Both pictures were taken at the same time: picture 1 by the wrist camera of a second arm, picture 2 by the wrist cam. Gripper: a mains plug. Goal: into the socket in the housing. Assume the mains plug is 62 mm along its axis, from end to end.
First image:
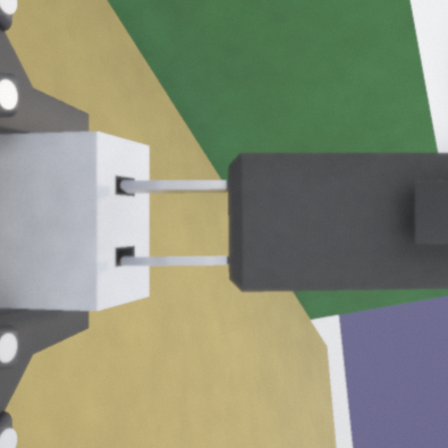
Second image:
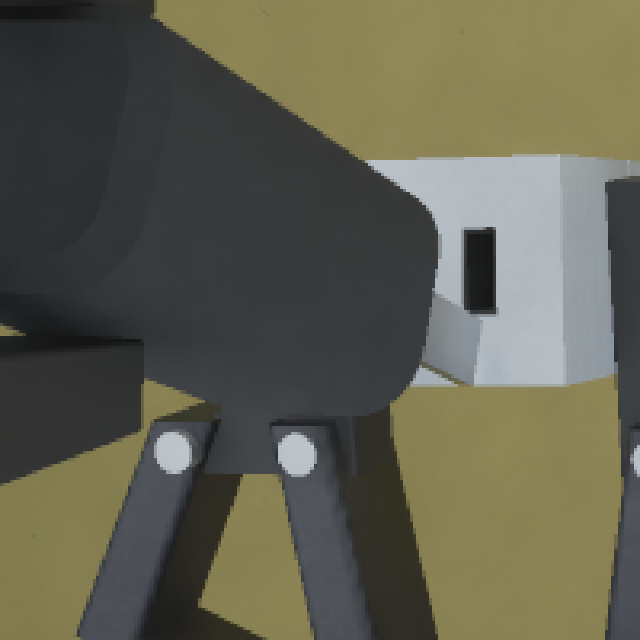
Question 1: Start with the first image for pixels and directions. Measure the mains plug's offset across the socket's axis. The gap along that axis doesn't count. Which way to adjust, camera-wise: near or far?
Far.
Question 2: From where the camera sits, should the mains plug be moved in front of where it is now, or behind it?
behind
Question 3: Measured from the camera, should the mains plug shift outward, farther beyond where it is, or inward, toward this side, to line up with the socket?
Outward
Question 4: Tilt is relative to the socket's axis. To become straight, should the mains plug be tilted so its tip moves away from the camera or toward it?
It should be tilted so its tip moves away from the camera.
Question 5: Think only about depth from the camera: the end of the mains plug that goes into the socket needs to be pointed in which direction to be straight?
Away from the camera
